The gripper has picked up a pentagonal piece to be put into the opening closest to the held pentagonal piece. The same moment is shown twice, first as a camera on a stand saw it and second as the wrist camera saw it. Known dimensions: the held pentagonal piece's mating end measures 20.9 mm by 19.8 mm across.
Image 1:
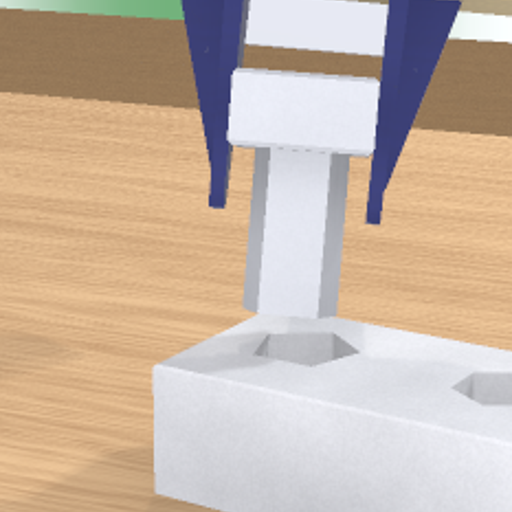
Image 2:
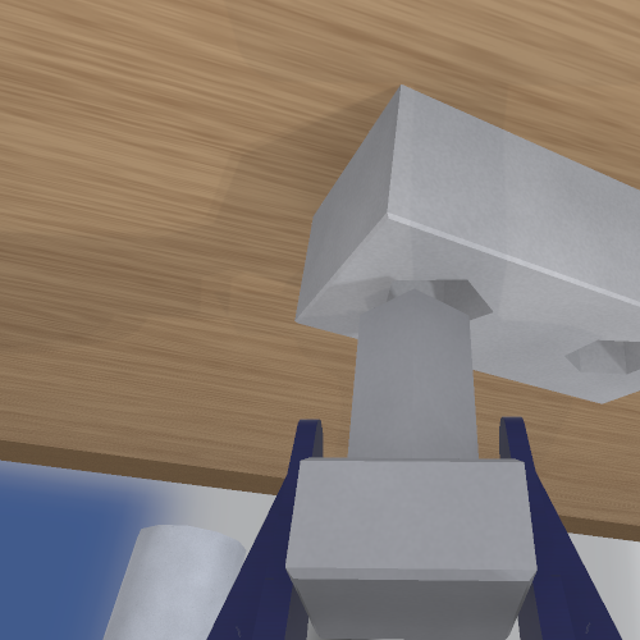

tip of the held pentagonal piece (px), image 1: (288, 313)
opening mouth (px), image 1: (305, 347)
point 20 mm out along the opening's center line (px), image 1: (306, 259)
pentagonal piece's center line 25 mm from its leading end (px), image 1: (298, 199)
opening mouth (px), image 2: (435, 304)
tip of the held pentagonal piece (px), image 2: (414, 326)
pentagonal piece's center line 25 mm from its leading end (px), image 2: (413, 441)
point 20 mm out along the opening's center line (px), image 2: (430, 397)
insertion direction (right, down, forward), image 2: [0.07, -0.88, 0.47]
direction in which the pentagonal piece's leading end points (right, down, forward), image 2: [0.01, -0.74, 0.67]
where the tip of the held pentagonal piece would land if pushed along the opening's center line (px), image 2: (416, 295)
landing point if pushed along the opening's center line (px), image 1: (288, 342)
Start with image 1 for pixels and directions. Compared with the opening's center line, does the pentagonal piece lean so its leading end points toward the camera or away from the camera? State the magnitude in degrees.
14 deg toward
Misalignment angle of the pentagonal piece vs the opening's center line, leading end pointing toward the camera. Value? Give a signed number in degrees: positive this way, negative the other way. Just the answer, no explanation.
14
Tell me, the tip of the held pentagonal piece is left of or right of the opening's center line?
left
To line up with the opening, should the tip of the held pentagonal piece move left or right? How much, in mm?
3.7 mm right
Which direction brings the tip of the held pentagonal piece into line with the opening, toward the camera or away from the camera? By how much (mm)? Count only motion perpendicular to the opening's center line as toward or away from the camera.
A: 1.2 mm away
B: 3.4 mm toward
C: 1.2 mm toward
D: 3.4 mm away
B
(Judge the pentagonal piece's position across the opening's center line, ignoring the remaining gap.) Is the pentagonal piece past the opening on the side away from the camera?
Yes
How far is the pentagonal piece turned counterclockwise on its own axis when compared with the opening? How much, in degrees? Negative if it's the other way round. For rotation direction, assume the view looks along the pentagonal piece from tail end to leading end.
28
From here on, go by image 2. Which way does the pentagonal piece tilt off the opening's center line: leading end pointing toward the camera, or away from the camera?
away
